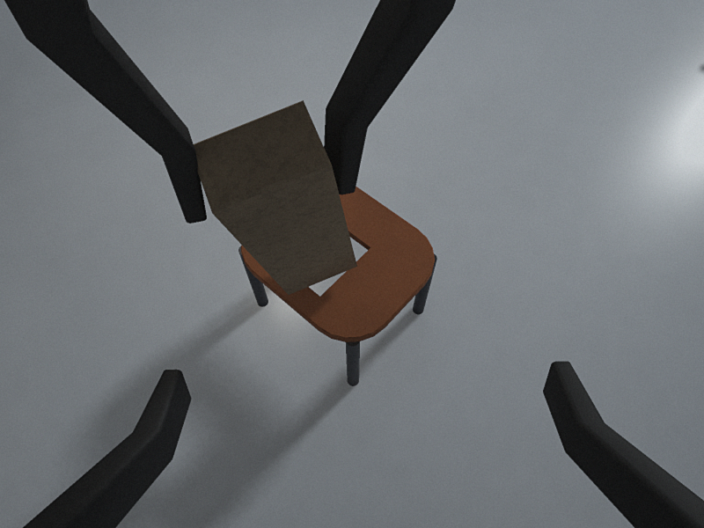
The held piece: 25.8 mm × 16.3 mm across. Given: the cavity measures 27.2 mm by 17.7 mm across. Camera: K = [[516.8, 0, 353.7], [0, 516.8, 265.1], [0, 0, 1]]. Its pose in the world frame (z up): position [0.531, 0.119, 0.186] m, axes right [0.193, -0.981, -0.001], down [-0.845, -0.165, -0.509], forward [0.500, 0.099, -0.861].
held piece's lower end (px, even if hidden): (314, 260)
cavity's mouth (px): (328, 257)
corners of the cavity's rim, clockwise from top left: (284, 267), (335, 221), (370, 247), (320, 296)
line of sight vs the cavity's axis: 32°
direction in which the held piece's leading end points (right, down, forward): [0.07, 0.26, 0.96]
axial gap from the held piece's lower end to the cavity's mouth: 5.7 mm
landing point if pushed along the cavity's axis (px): (315, 268)
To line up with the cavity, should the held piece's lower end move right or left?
right
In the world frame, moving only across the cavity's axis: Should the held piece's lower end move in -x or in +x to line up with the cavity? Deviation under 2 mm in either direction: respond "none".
+x
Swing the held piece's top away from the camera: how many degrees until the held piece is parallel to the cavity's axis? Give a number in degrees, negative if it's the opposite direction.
+15
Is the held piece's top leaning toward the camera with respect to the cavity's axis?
yes
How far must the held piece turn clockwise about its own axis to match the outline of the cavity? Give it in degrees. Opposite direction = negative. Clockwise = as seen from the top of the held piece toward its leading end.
-27
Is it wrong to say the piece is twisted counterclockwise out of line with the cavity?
Yes
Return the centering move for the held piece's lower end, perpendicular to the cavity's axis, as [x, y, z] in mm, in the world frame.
[5.5, -3.3, 0.0]
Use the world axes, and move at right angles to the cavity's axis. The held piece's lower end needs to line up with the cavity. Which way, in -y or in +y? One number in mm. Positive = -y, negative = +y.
+3.3
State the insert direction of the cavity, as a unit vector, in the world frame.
[0.00, 0.00, -1.00]
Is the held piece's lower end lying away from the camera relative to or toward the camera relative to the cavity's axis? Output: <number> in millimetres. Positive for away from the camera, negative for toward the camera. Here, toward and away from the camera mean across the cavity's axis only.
-4.2
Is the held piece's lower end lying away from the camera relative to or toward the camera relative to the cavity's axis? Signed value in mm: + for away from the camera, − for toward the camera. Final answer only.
-4.2
